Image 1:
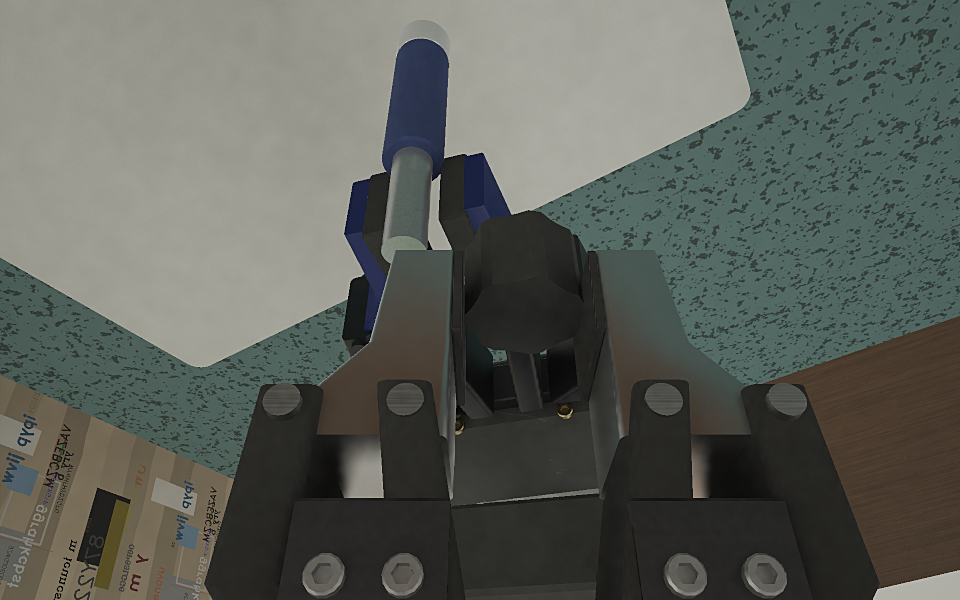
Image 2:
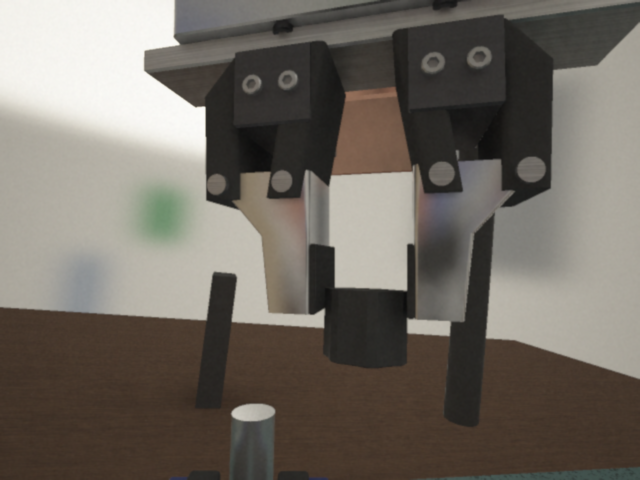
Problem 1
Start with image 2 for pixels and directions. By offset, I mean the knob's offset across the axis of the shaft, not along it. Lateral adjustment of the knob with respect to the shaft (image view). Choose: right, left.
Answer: Left
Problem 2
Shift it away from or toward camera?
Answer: Toward
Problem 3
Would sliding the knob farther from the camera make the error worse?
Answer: Yes
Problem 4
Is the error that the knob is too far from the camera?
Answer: Yes
